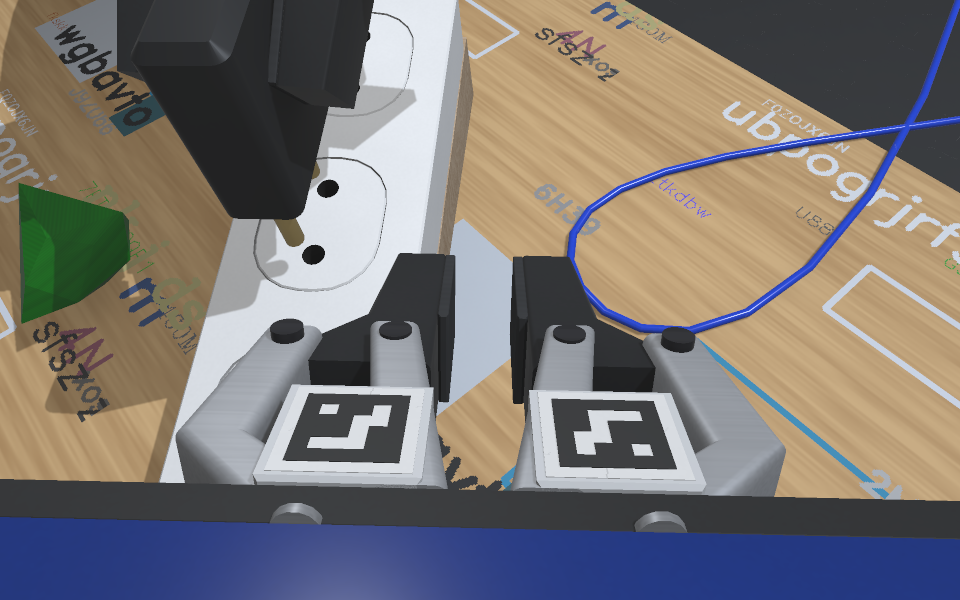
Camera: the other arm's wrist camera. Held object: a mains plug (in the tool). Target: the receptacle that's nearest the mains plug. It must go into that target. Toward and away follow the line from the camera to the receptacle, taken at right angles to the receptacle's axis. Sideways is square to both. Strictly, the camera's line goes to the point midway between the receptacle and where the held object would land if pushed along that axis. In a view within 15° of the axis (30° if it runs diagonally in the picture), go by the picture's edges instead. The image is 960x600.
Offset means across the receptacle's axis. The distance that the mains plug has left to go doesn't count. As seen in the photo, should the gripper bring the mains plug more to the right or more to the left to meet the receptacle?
It should bring it more to the right.

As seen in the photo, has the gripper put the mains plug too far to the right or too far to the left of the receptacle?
It has put it too far to the left.

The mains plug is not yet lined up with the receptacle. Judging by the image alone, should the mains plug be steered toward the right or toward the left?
Toward the right

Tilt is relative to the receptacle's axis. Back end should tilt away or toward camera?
toward

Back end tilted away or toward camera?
away

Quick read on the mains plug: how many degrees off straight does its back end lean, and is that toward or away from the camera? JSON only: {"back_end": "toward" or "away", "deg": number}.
{"back_end": "away", "deg": 3}

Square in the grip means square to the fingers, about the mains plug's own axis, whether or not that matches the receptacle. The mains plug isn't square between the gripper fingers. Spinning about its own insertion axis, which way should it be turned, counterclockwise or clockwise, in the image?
clockwise

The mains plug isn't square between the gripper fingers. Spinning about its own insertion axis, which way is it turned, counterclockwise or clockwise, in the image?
counterclockwise

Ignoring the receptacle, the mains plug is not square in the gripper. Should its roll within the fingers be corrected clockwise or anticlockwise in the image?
Clockwise
